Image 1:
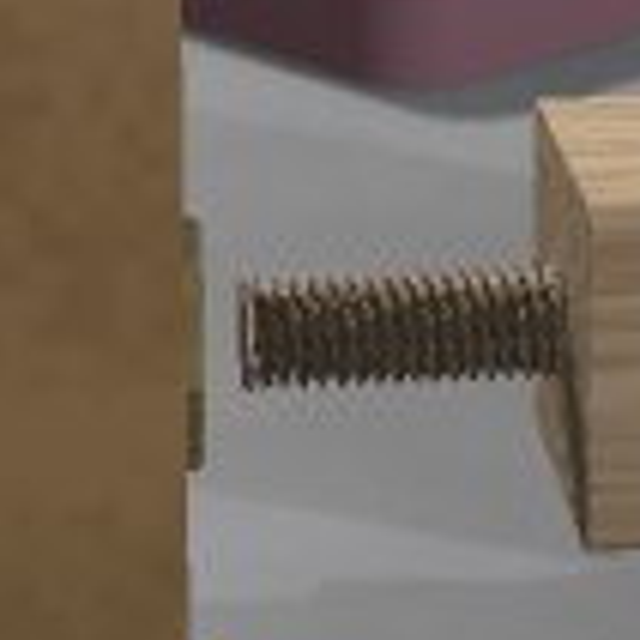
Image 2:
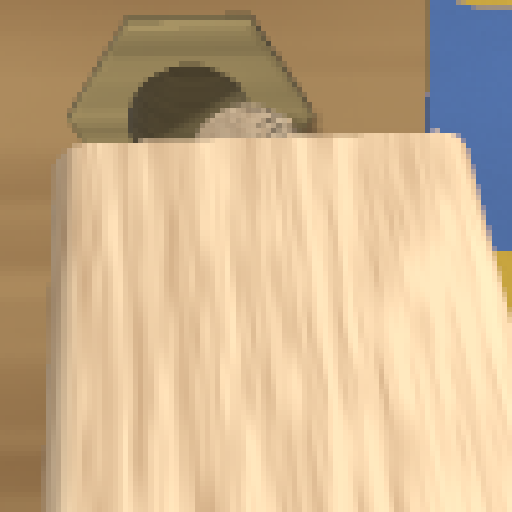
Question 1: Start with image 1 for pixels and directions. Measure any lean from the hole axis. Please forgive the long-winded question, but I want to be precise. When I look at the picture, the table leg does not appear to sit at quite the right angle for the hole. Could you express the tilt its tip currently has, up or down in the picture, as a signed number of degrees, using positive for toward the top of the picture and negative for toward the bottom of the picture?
-2°
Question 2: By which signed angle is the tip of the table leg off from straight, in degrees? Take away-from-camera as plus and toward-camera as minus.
-2°
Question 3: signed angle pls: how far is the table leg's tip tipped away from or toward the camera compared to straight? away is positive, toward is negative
-2°
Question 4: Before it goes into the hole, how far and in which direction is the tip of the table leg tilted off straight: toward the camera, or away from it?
2° toward the camera
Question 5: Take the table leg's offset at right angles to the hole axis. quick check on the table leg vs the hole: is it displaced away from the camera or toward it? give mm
away from the camera, 4 mm
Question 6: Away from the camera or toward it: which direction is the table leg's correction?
Toward the camera.
